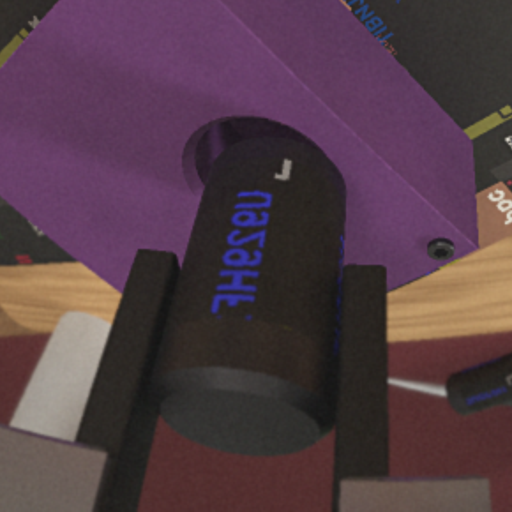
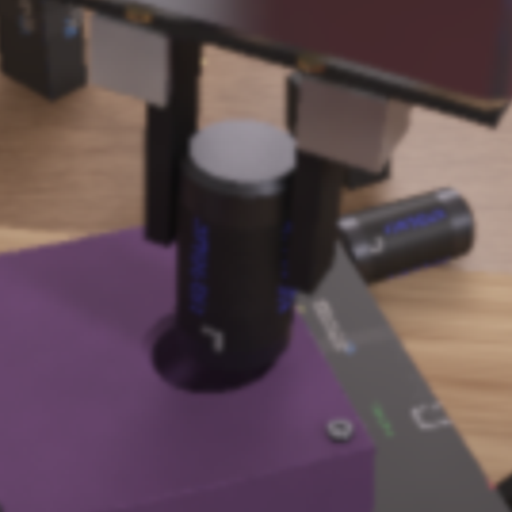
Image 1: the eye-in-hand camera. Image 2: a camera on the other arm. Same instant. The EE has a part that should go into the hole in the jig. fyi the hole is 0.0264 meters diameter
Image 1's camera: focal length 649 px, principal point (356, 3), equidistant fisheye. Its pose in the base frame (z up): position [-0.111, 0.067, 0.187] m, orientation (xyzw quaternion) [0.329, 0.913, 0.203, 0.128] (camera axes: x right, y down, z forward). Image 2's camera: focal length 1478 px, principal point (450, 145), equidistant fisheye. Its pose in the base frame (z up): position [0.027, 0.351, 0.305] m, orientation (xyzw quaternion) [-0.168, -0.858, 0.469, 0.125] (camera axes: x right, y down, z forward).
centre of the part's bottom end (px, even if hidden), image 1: (278, 183)
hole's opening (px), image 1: (258, 179)
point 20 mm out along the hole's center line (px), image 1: (232, 258)
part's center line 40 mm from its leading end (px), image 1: (247, 372)
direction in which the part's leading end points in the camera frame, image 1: [0.02, -0.46, 0.89]
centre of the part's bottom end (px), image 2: (233, 337)
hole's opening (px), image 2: (210, 347)
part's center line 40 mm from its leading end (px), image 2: (241, 186)
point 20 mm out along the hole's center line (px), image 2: (207, 273)
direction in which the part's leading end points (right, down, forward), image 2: [-0.13, 0.83, 0.55]
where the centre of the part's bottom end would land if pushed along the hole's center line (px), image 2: (233, 346)
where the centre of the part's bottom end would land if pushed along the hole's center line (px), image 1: (280, 173)
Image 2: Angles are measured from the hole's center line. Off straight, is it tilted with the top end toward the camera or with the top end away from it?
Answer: Top toward
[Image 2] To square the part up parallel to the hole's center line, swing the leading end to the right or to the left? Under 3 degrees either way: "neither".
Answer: right
